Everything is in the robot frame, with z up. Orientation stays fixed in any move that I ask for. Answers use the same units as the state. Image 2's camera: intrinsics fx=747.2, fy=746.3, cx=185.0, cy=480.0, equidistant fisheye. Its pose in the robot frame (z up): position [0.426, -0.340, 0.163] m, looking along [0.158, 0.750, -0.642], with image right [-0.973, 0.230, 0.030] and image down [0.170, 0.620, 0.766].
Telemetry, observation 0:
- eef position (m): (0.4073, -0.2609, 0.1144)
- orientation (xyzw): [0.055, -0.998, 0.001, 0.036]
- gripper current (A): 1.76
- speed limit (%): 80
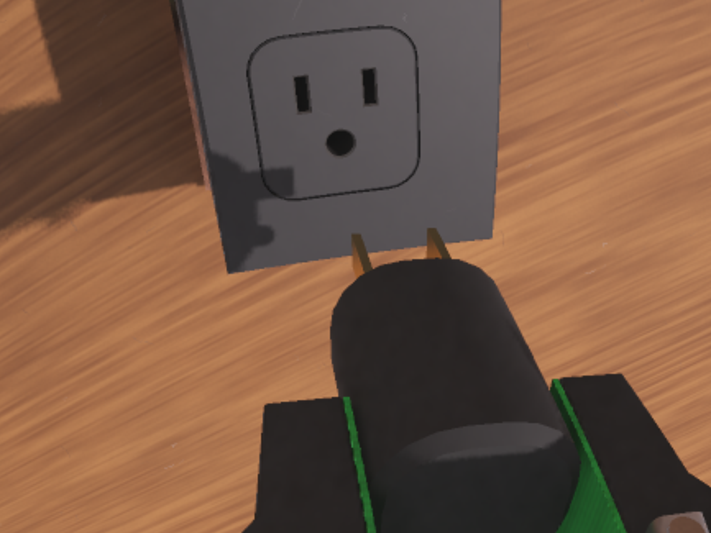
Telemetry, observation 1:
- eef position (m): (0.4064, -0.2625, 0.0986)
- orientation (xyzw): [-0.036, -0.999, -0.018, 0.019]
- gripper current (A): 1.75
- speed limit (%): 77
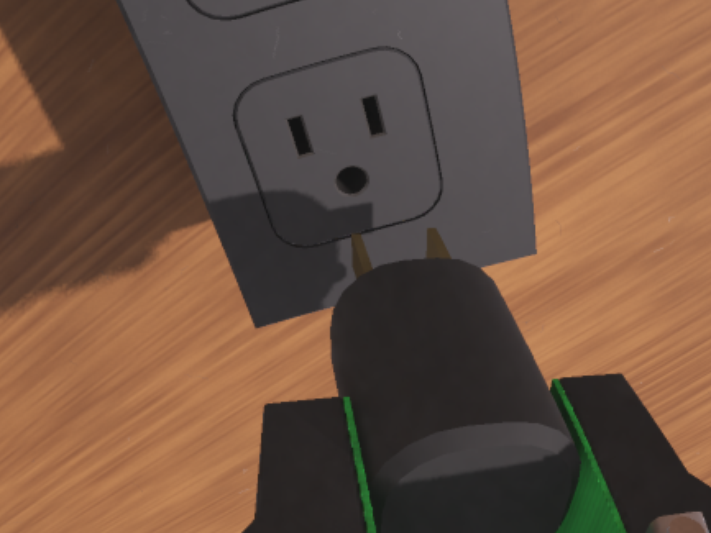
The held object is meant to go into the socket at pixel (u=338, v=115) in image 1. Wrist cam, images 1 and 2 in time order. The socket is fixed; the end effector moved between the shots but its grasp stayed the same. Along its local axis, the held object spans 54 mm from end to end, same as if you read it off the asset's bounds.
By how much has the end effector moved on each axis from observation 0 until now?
(-0.0009, -0.0016, -0.0158)
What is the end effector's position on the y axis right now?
-0.2625
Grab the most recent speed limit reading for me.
77%
